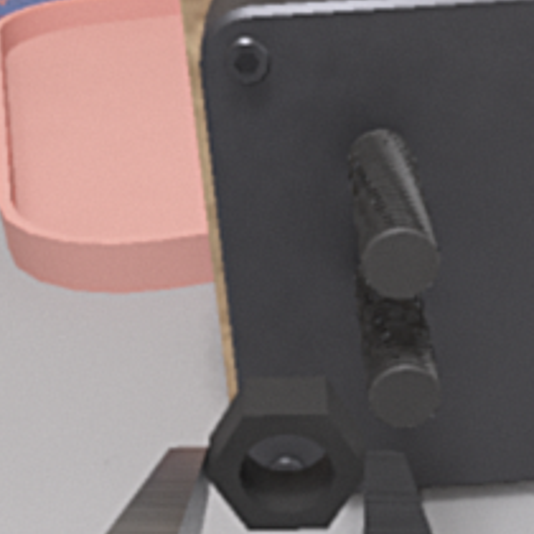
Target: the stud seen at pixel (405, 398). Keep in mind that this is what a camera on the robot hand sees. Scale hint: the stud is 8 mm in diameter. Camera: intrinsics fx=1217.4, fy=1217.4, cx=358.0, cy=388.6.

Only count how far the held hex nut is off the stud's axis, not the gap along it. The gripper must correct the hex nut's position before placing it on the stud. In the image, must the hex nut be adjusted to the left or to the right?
To the right
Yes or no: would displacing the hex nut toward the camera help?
No
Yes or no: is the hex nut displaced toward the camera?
Yes
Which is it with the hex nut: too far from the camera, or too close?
Too close to the camera, 4.4 mm.
